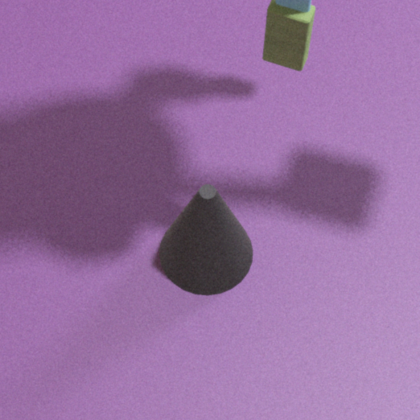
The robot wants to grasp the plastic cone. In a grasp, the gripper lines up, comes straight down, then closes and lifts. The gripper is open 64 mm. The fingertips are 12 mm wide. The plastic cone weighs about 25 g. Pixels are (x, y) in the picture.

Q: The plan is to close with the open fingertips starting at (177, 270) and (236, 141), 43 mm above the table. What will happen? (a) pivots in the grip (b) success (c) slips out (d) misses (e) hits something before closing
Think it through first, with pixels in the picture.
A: Way in: clear.
The fingers overlap it by 10 mm from their tips.
Width at the pads: 12 mm
Once gripped, the pads press on it about 20° from head-on.
Weight: about 25 g
Center of mass: (206, 235), 0 mm horizontally from the middle of where it's gripped
The pads can hold that.
Answer: b
